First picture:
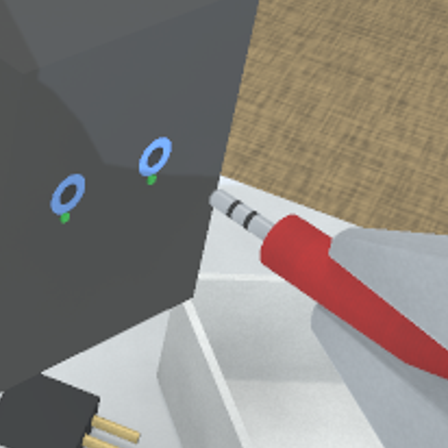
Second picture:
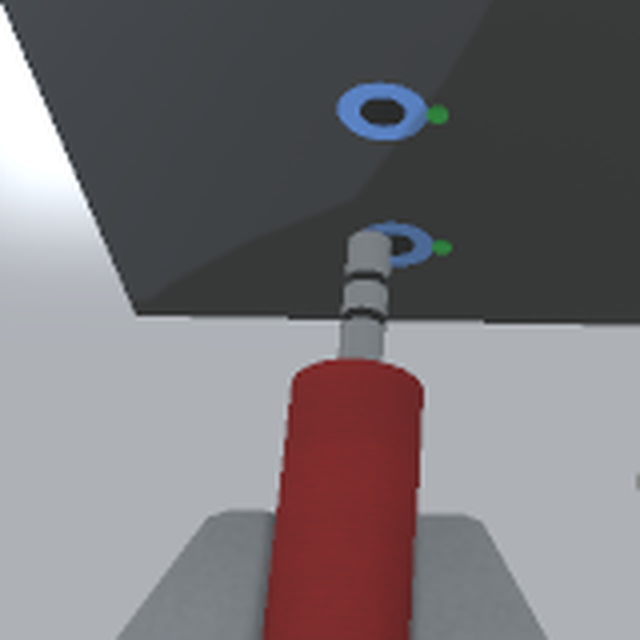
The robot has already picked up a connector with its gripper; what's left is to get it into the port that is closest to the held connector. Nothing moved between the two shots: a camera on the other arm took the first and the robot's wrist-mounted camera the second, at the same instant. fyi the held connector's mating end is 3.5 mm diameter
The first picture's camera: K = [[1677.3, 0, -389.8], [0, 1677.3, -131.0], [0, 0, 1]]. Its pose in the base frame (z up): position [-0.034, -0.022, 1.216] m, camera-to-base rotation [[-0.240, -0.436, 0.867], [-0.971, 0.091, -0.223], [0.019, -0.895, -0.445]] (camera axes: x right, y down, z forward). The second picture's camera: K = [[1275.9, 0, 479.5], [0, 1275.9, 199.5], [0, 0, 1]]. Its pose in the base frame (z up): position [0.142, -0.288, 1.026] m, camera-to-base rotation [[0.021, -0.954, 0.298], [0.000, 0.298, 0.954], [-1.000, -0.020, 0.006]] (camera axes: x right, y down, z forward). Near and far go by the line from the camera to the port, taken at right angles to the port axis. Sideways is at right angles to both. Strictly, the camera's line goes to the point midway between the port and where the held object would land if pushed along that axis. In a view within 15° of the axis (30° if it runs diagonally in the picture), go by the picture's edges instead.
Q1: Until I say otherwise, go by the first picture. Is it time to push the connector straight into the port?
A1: Yes. It's lined up and straight, so guide it straight in.
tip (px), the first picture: (214, 195)
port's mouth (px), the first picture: (155, 156)
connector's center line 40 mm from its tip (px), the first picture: (416, 332)
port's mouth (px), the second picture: (382, 112)
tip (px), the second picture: (370, 237)
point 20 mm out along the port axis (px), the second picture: (367, 305)
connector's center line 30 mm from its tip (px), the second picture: (340, 596)
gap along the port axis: 13.5 mm
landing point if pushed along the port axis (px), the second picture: (380, 111)
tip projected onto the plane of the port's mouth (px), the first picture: (155, 156)
